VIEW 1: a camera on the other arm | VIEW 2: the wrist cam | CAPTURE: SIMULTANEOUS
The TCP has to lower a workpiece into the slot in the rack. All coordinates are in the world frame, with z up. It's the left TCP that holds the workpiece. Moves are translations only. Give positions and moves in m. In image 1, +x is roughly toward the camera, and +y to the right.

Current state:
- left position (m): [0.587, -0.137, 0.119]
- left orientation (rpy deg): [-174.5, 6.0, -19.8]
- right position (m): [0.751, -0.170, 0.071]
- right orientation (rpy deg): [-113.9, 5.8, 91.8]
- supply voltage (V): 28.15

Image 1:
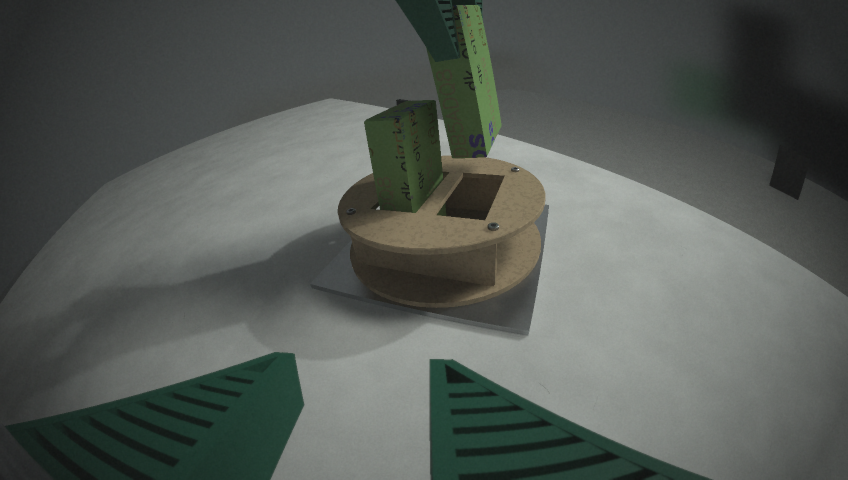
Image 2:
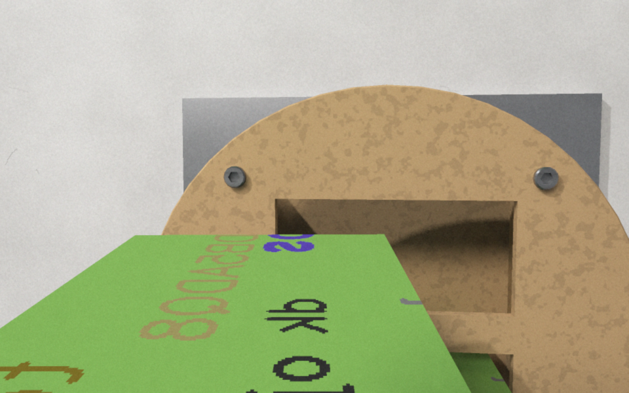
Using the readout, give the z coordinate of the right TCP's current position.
0.071 m
